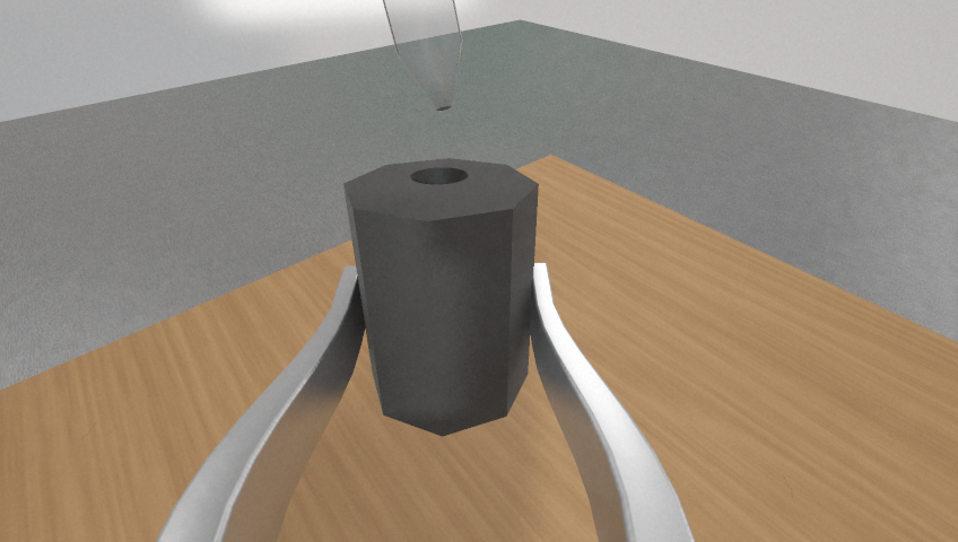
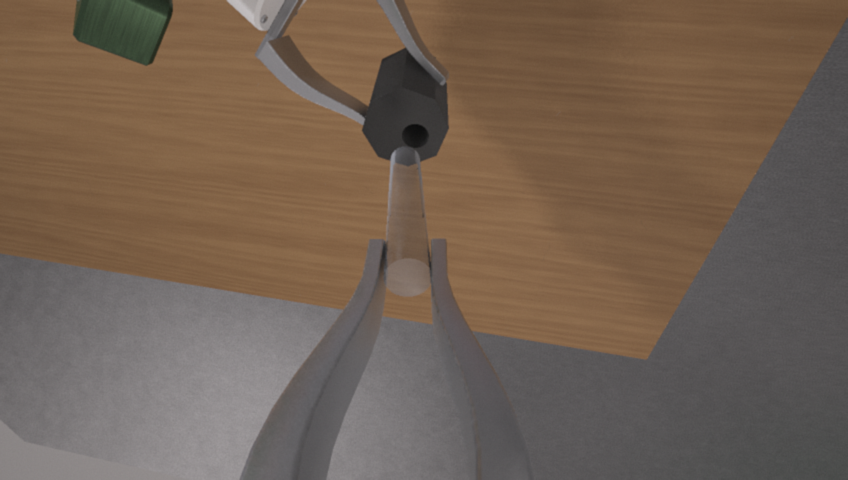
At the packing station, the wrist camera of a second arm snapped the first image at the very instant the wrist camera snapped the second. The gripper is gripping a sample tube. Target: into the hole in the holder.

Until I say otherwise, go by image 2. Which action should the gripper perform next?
Swing the sample tube's tail end 3° left and 11° to the far side, pivoting on its tip. Shift the sample tube 0.0048 m right and 0.0006 m to the far side. Then push it straight in.
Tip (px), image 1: (444, 108)
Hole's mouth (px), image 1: (439, 175)
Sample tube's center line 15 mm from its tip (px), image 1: (428, 39)
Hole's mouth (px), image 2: (415, 136)
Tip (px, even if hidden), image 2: (405, 151)
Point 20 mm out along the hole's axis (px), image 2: (413, 155)
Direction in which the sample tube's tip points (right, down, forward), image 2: [-0.05, -0.53, 0.85]
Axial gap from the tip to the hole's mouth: 0.0177 m
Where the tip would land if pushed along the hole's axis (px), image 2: (406, 134)
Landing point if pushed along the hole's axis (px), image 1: (447, 180)
